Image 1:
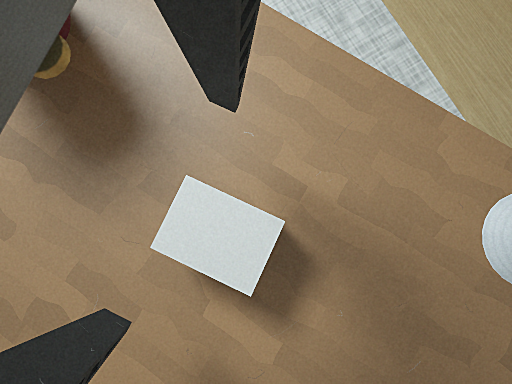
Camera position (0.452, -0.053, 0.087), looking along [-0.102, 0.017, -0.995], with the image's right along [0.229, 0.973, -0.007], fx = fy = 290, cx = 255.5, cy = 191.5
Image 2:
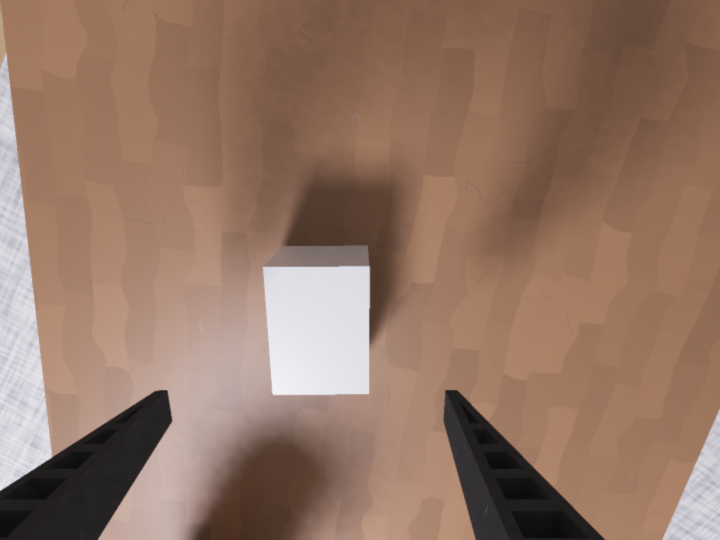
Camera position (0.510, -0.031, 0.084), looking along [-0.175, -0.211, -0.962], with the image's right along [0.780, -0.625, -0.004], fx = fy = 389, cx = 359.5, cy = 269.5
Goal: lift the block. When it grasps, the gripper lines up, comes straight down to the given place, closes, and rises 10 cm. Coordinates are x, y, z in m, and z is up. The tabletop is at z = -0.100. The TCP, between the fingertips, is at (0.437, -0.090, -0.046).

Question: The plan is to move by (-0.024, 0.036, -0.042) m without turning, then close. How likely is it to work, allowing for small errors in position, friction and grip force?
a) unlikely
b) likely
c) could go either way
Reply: a
